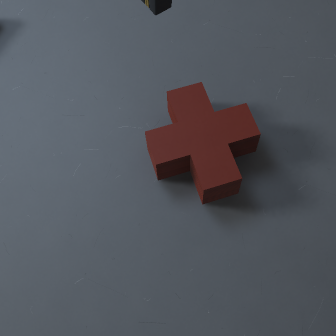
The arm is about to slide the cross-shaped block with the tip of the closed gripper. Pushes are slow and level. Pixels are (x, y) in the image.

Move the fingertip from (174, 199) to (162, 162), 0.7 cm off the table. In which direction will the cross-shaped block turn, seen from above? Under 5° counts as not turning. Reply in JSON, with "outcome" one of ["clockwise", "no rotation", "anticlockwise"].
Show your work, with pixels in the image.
In the image, it goes mostly up.
The center of mass is at (202, 141). Projected to the push's height, it's at (201, 146).
The push's line passes left of the center of mass.
Pushing up, left of the center of mass, turns it clockwise.
Answer: {"outcome": "clockwise"}
